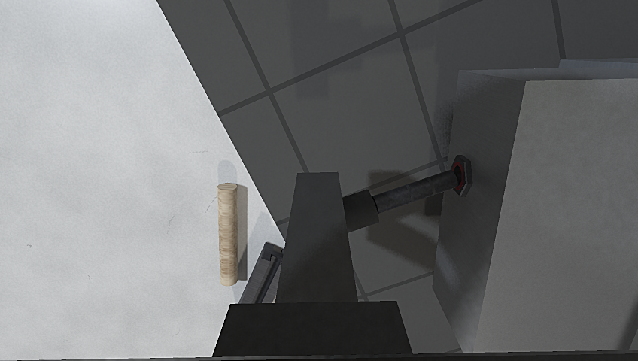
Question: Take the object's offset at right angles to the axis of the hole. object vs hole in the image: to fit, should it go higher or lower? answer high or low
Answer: high
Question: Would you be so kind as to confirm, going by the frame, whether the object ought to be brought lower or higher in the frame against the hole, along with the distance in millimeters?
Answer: Higher, 1 mm
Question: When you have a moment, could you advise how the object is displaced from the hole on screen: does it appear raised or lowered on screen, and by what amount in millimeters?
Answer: Lowered, 1 mm
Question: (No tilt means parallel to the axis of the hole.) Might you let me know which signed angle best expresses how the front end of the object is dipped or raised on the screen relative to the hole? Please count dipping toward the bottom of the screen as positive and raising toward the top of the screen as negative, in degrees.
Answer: -17°
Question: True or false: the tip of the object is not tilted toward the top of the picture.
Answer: False
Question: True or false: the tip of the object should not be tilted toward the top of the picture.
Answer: True
